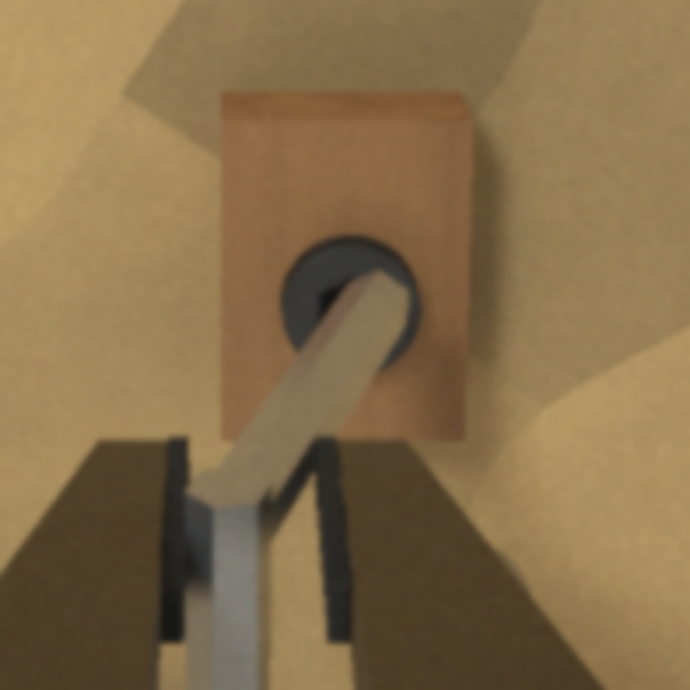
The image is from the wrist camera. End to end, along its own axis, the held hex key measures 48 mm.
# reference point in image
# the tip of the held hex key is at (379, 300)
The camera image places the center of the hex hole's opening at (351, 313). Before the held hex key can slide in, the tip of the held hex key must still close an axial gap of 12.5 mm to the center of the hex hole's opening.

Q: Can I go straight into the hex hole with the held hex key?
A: No. Tilt the held hex key's tail end 18.6 degrees right and 3.9 degrees away from the camera, pivoting on its tip. Move the held hex key 2.9 mm left and 6.5 mm away from the camera. Then slide it straight in.
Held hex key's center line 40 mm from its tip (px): (248, 497)
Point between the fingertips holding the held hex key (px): (252, 460)
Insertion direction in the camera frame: [0.00, -0.20, 0.98]
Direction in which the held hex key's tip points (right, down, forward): [0.32, -0.18, 0.93]
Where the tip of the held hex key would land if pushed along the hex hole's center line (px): (370, 250)
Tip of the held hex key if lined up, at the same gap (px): (360, 367)
